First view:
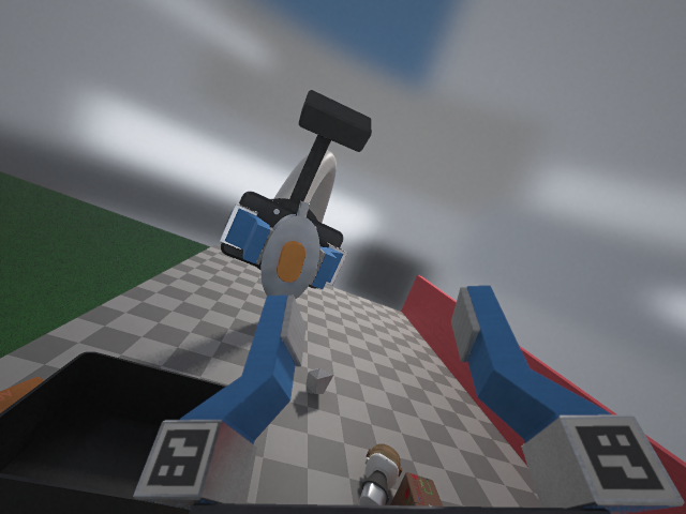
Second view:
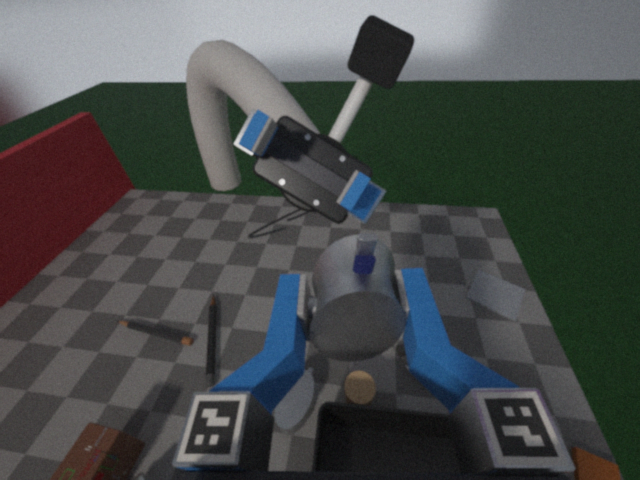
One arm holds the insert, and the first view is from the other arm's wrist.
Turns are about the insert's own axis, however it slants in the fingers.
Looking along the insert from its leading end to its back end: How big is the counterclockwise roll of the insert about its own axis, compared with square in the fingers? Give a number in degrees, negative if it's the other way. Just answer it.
8

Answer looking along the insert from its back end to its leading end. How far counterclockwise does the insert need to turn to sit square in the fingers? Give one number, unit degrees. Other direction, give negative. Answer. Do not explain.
8

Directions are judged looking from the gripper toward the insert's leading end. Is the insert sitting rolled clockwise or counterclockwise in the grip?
Clockwise

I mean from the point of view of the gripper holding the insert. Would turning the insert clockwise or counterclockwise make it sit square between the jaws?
Counterclockwise
